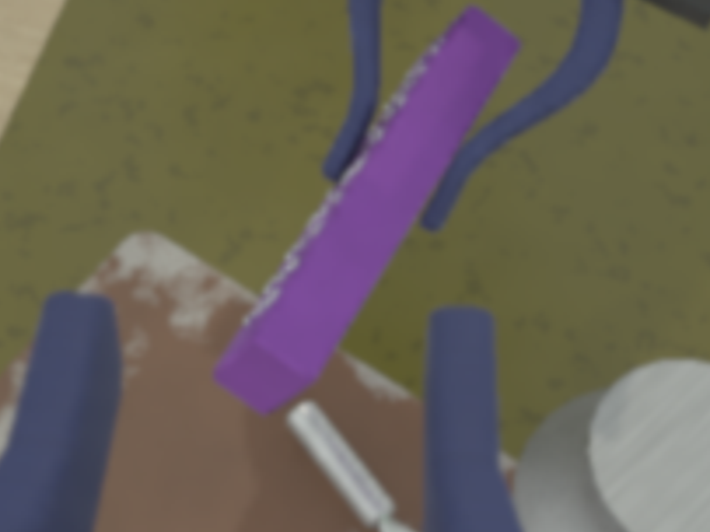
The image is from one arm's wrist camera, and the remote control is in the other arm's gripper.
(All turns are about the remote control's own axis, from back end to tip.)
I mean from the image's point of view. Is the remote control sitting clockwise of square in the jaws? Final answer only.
Yes
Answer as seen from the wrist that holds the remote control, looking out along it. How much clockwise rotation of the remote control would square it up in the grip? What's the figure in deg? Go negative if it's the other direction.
+18.1
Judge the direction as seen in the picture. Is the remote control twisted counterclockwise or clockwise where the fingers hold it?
Clockwise
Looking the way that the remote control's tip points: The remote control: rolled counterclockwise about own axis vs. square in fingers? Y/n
Yes
